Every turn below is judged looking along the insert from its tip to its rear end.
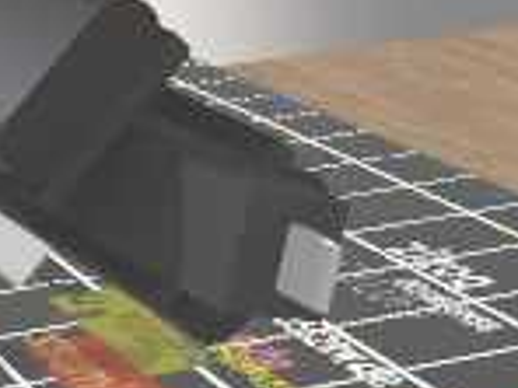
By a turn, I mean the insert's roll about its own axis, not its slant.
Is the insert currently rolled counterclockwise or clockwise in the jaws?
counterclockwise

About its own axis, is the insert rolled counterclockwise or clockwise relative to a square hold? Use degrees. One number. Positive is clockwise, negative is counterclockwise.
-31
